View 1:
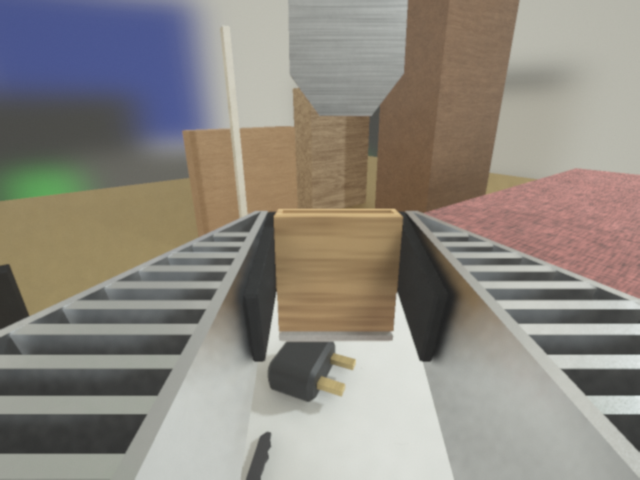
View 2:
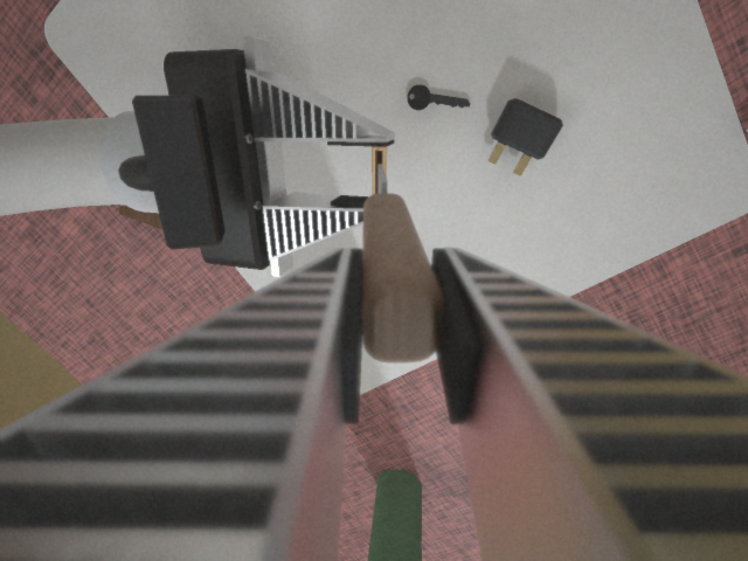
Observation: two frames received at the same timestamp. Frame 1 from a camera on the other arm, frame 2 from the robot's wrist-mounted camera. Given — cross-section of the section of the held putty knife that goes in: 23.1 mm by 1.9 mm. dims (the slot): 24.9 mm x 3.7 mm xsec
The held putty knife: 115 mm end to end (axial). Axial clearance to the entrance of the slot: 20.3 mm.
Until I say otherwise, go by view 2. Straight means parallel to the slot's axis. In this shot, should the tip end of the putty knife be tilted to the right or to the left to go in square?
It should be tilted to the right.
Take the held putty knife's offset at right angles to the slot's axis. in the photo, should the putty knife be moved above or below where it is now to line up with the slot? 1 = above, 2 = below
1
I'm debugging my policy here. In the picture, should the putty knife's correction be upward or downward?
Upward
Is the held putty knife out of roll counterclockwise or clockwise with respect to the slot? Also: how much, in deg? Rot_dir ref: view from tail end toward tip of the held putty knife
0°
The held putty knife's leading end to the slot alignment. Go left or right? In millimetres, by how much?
1.2 mm left
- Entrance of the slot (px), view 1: [337, 211]
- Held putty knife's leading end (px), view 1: [345, 115]
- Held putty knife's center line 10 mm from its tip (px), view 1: [346, 63]
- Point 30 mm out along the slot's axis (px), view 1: [340, 63]
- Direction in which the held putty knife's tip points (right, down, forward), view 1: [0.00, 0.97, 0.22]
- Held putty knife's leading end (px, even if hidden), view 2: [379, 188]
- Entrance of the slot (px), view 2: [378, 177]
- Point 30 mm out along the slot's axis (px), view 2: [375, 190]
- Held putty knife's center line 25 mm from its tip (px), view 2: [381, 202]
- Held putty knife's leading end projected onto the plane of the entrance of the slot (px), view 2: [381, 180]
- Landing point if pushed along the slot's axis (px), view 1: [343, 210]
